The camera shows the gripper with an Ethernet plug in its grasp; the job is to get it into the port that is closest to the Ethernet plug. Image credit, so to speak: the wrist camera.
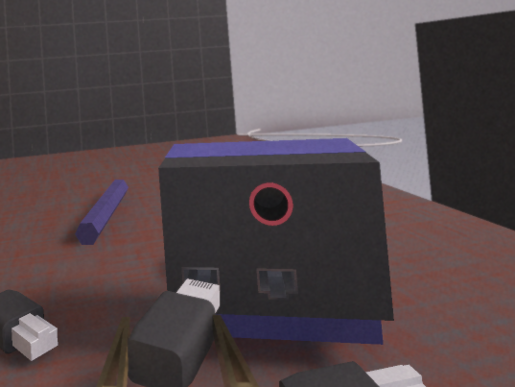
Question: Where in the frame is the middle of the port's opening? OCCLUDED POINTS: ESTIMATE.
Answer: (200, 279)

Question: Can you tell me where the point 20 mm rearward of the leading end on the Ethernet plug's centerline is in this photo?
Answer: (182, 323)

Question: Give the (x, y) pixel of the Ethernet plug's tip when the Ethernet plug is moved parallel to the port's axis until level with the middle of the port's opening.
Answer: (205, 279)

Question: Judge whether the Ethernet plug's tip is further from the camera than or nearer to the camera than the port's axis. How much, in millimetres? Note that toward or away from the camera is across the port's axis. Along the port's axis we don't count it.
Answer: 0 mm

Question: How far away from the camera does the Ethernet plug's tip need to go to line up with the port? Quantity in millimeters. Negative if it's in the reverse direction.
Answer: 0

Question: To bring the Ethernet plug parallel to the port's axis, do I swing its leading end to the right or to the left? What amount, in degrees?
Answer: 14.6 degrees left

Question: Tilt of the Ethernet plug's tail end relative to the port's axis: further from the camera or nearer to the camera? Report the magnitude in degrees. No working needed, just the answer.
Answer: 2.7 degrees further

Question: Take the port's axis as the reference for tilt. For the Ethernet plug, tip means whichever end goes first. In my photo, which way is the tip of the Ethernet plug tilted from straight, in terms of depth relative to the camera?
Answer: Toward the camera

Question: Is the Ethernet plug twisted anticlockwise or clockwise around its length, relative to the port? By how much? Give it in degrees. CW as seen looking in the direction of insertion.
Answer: 2.4 degrees clockwise
